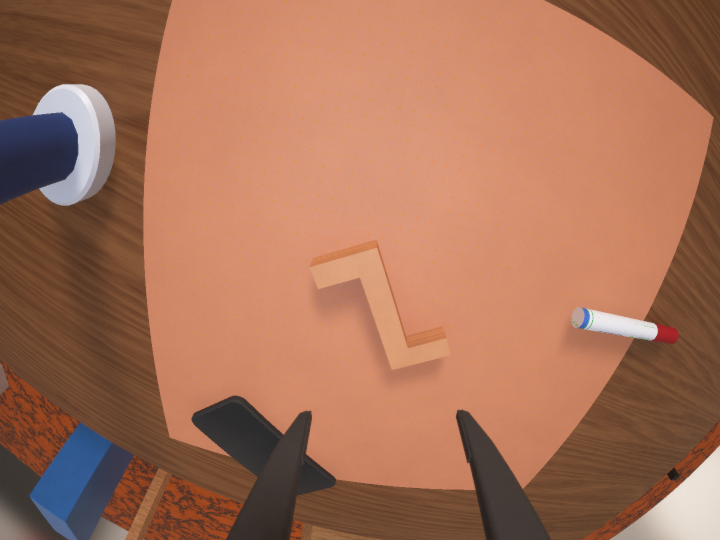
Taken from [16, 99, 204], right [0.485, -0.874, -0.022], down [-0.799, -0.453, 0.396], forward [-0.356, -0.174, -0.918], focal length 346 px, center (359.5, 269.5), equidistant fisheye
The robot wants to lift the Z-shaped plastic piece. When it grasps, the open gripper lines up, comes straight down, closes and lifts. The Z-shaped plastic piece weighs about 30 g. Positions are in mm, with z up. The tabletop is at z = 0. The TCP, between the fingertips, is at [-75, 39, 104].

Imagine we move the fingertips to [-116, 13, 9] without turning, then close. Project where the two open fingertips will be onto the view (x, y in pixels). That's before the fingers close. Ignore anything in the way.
[339, 363] and [424, 363]

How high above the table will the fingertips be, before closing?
9 mm

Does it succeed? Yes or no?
No
